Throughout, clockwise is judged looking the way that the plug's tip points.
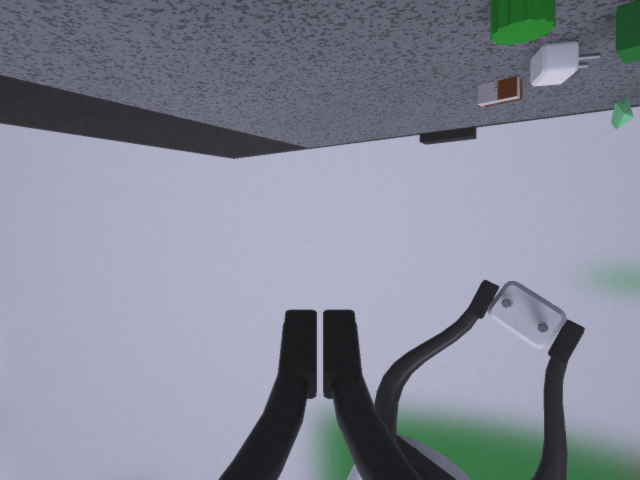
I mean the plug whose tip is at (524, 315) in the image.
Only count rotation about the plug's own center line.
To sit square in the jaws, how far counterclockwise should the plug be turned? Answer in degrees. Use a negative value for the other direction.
-8
